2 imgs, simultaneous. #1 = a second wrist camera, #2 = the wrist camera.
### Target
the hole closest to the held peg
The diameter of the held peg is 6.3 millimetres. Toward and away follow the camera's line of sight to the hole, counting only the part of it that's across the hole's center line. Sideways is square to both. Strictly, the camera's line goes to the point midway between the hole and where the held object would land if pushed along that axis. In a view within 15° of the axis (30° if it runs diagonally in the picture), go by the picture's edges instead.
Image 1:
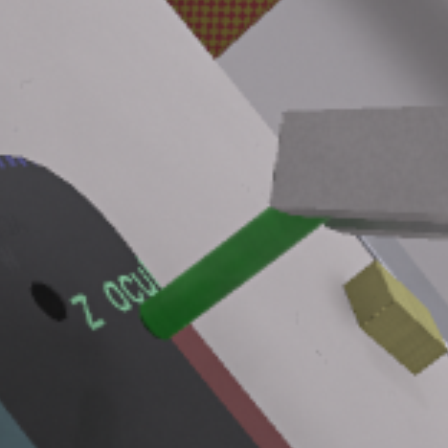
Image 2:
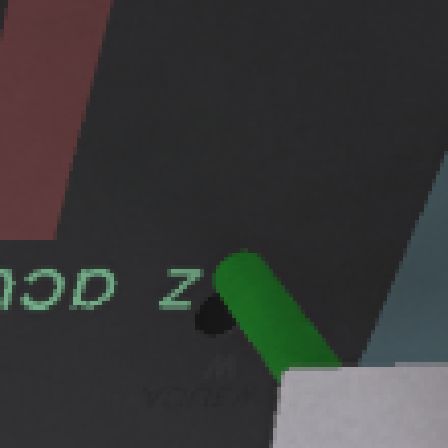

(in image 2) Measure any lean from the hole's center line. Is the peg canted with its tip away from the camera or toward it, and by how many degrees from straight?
Tip away from the camera, 3.9°

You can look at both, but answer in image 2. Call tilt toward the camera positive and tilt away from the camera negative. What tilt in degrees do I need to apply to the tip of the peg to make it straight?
+3.9°

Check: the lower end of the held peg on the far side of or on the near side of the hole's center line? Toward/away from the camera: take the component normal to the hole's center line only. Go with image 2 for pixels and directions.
Near side

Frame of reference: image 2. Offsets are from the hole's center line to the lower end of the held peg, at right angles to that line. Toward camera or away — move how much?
12 mm away from the camera.

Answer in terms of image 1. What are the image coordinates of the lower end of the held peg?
(150, 325)

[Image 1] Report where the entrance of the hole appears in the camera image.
(50, 300)

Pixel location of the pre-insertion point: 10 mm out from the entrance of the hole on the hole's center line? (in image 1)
(98, 257)

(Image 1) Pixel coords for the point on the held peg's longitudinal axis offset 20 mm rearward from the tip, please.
(261, 241)

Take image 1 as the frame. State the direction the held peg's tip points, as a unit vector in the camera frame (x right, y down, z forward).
[-0.76, 0.61, 0.22]

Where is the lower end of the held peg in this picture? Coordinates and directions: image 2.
(236, 271)

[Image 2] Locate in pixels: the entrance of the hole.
(222, 314)

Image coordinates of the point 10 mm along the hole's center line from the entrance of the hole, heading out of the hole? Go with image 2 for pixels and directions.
(255, 363)

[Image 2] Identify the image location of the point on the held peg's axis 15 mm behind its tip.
(290, 345)

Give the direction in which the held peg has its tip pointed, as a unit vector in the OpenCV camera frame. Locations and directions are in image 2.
[-0.31, -0.61, 0.73]

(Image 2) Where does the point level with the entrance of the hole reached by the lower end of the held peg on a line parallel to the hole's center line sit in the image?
(210, 236)

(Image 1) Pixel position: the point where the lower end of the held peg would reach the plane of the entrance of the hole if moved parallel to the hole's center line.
(113, 354)
